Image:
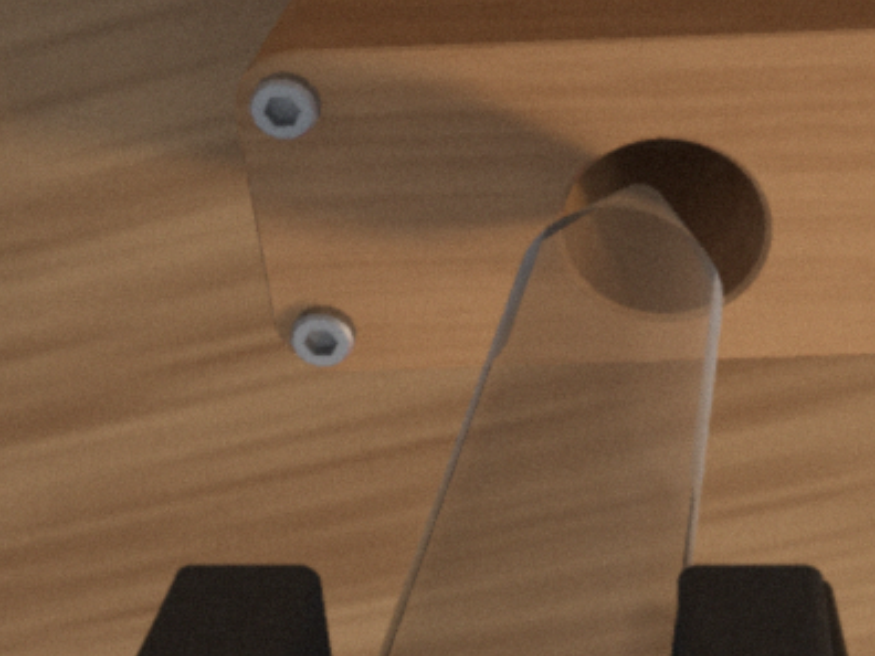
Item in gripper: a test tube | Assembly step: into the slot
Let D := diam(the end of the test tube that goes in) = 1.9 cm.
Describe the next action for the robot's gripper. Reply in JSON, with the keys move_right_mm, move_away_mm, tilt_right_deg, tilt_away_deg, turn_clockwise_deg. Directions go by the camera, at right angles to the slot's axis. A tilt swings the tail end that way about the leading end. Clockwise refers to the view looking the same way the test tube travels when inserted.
{"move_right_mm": 2.4, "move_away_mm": 4.4, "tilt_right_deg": 6, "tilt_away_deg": 0, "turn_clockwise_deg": 0}

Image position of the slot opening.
(664, 231)

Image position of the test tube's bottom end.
(641, 204)

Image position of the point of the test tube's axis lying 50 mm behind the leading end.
(557, 556)

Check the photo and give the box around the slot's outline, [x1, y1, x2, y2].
[562, 141, 765, 316]

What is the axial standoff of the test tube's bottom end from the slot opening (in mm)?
2.0 mm

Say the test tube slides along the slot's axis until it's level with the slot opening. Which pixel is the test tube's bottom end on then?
(641, 194)

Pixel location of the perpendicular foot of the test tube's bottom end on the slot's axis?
(664, 241)
